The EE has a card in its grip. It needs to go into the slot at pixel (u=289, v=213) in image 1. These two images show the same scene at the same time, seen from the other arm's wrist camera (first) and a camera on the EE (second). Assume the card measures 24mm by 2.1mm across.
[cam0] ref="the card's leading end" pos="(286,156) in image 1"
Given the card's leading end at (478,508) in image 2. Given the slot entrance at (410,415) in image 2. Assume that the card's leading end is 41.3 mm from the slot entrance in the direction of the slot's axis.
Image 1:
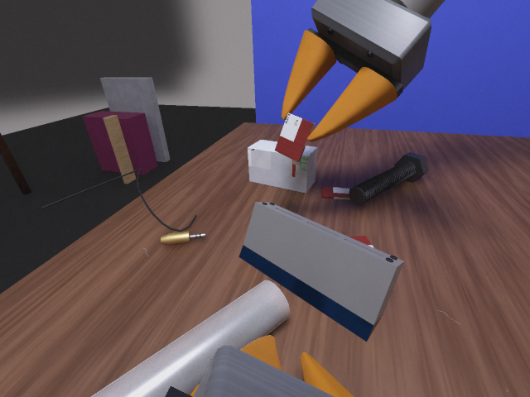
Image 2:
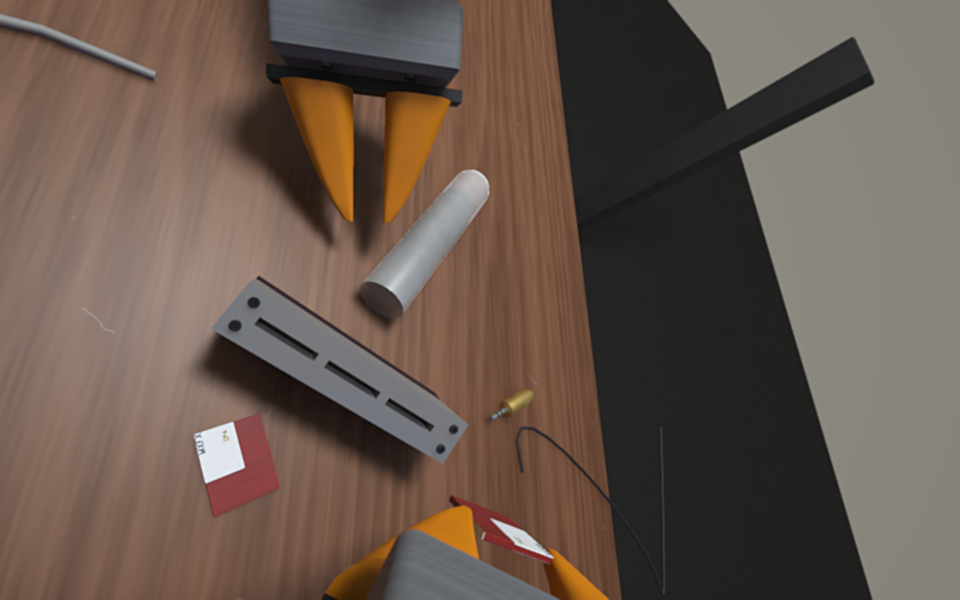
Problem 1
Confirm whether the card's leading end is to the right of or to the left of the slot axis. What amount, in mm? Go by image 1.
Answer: left, 15.0 mm

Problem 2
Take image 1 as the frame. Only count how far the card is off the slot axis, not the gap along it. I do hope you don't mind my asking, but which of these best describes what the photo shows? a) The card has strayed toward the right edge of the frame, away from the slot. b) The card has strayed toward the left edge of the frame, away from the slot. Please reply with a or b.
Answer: b

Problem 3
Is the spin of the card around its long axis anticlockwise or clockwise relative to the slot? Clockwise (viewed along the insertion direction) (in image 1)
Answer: anticlockwise

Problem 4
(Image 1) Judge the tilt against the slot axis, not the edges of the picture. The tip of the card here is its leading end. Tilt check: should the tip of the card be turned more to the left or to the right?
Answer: right

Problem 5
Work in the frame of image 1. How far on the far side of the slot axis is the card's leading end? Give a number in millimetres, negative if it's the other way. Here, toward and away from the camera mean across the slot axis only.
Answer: 20.9

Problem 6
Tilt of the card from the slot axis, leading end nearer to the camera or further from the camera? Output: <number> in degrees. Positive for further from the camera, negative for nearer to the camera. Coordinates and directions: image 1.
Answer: 11
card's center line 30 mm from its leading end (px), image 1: (300,120)
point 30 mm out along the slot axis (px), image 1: (300,176)
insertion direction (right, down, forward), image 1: [-0.27, 0.95, 0.17]
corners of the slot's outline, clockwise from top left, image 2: (389,397), (434,425), (430,432), (384,404)
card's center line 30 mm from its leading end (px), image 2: (515,545)
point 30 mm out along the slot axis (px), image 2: (433,443)
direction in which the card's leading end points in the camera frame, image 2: [-0.34, 0.11, 0.93]
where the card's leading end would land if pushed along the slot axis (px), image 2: (439,458)
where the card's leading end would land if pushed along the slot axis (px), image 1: (272,203)

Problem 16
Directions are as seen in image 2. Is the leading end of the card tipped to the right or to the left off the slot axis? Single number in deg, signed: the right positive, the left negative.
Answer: 4

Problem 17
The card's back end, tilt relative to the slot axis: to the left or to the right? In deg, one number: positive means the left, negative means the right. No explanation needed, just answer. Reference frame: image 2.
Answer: 4
